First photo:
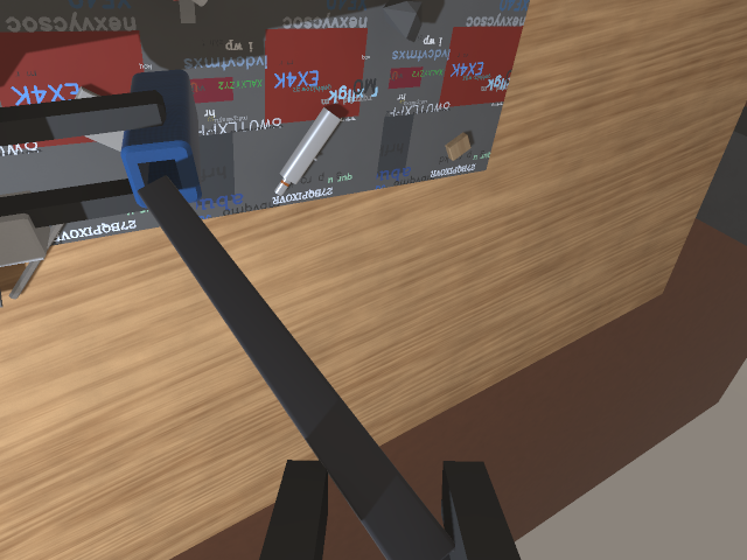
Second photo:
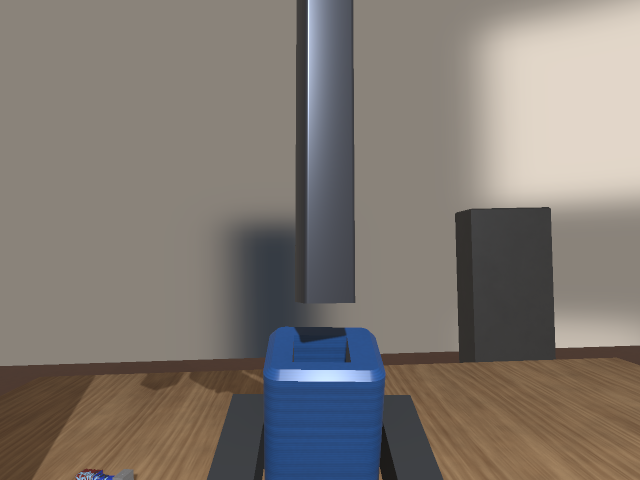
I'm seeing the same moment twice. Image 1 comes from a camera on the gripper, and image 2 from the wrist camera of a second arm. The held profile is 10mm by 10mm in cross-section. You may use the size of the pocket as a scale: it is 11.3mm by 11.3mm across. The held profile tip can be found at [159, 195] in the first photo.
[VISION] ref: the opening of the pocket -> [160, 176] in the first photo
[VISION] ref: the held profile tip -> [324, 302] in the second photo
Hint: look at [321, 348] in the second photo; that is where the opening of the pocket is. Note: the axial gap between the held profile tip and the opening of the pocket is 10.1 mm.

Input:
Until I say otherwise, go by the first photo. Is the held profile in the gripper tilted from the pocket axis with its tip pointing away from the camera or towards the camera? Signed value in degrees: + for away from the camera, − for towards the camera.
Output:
6
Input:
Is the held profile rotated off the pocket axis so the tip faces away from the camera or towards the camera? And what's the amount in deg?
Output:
Away, 6 degrees
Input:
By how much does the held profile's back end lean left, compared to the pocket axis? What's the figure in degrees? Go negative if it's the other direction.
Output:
-19
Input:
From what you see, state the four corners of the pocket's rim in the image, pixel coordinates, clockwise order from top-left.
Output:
[137, 163], [174, 159], [182, 189], [146, 193]
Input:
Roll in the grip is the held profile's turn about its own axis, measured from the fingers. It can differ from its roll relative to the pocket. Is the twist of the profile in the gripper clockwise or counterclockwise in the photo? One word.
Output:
counterclockwise
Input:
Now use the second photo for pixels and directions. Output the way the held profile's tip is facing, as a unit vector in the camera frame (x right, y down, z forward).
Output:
[0.00, 1.00, -0.09]
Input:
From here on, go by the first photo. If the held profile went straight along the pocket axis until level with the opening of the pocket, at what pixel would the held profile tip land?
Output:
[160, 177]
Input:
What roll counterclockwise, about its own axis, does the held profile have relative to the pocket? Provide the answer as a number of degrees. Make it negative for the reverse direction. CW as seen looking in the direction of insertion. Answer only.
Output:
13
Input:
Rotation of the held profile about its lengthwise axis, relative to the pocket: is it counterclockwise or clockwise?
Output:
Counterclockwise
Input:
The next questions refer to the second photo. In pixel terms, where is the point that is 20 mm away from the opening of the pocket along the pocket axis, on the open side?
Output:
[323, 253]
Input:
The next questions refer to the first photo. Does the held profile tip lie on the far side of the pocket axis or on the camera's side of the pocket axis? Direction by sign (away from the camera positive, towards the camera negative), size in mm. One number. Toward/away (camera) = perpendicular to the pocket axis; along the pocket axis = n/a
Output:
0
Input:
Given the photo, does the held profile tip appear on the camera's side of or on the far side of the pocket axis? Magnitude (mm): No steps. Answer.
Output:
0 mm
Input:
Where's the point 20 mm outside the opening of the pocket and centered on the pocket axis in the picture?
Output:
[159, 212]
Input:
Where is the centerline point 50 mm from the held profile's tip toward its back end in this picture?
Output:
[225, 285]
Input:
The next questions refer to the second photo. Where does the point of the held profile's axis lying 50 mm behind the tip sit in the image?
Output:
[323, 58]
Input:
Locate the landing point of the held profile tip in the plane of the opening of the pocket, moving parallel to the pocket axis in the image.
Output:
[322, 348]
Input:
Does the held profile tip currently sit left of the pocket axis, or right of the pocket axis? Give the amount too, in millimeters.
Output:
0 mm
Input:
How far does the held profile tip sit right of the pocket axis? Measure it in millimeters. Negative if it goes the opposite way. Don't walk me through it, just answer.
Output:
0
